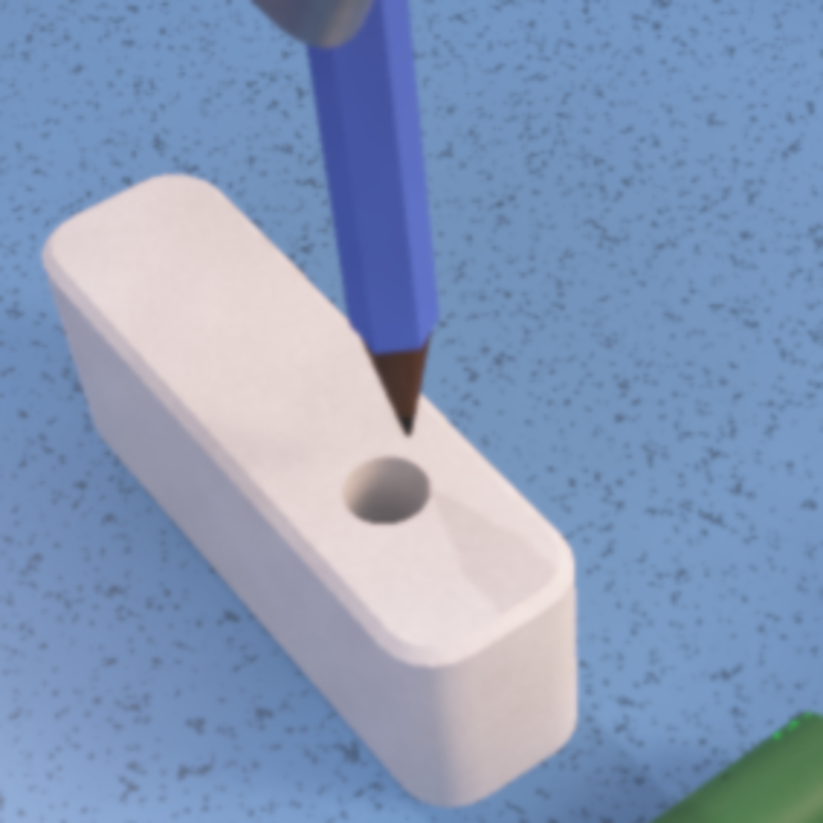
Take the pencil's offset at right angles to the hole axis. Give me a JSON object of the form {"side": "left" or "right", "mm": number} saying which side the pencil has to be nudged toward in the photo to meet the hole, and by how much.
{"side": "left", "mm": 3.1}

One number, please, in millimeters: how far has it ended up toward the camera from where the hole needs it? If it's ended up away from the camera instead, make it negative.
-2.5 mm
